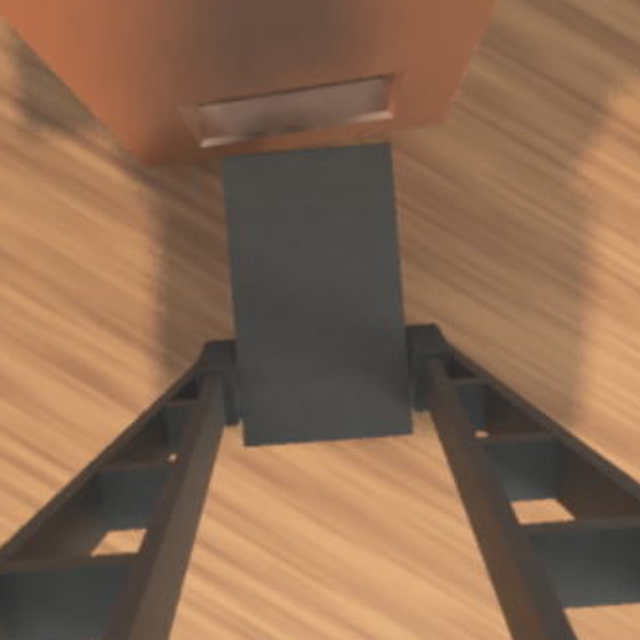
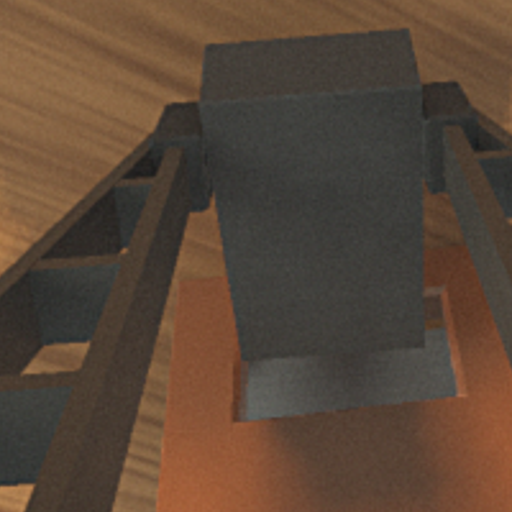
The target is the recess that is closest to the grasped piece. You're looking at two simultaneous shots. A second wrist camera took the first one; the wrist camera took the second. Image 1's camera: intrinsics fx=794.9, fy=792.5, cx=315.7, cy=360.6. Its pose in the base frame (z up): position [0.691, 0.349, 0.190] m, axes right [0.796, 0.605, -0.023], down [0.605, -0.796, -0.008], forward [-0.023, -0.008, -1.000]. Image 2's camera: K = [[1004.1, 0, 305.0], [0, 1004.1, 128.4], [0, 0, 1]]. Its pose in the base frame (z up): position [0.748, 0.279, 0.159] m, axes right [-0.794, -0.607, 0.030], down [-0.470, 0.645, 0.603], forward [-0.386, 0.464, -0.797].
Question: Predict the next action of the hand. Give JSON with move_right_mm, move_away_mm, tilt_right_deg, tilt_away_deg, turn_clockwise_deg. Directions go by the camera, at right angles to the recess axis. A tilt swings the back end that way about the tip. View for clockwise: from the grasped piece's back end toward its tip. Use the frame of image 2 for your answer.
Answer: {"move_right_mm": 1.3, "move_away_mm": 0.9, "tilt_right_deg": -4, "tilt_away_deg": -1, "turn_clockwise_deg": 0}
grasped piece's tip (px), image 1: (307, 159)
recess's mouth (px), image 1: (293, 112)
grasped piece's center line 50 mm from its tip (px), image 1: (328, 428)
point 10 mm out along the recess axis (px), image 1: (301, 165)
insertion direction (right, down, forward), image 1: [-0.15, -0.99, 0.01]
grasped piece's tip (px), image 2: (330, 320)
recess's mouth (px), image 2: (344, 351)
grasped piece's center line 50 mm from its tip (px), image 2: (308, 72)
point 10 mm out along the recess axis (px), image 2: (336, 312)
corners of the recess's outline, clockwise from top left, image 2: (241, 315), (440, 290), (459, 391), (238, 417)
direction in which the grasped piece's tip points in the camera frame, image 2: [0.08, 0.81, 0.59]
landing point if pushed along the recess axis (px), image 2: (337, 356)
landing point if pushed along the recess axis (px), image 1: (299, 109)
